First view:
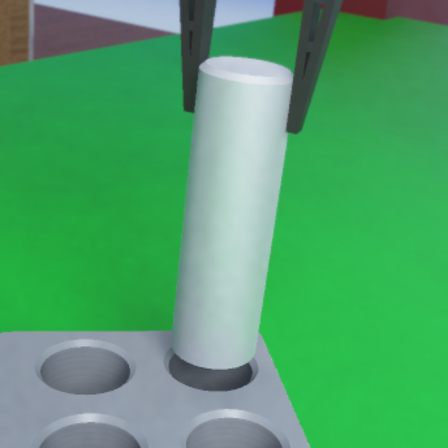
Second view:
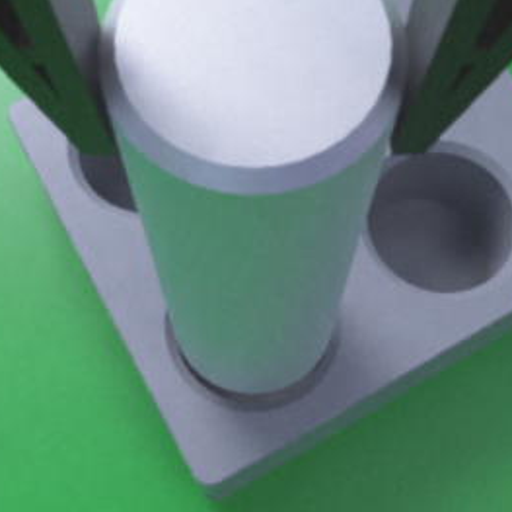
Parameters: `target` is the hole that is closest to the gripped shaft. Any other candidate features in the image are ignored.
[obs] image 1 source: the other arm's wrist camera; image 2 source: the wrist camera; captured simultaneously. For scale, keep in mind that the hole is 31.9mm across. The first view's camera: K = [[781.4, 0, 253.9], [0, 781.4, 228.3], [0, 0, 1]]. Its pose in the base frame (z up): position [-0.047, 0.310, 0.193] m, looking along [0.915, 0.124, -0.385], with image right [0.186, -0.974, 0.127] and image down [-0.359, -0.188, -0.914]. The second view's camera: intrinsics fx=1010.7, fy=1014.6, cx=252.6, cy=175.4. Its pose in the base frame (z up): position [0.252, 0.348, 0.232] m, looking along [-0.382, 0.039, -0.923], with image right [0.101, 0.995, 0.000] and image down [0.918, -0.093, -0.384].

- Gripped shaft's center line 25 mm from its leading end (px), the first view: (220, 290)
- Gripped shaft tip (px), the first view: (212, 350)

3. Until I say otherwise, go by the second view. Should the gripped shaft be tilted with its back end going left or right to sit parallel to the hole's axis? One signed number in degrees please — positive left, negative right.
0
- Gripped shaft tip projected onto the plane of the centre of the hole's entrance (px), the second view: (252, 322)
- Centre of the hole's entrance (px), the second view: (252, 322)
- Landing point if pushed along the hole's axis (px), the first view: (211, 363)

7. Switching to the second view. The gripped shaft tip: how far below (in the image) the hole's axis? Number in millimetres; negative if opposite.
-0.1

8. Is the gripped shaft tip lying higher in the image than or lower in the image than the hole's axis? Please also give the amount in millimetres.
0.1 mm higher
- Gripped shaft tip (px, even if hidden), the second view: (252, 314)
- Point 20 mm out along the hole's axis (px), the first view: (217, 317)
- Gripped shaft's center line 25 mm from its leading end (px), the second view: (252, 278)
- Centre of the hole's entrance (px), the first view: (211, 363)
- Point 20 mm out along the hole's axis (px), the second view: (252, 295)

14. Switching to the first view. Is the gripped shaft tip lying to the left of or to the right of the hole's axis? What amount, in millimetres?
0.0 mm
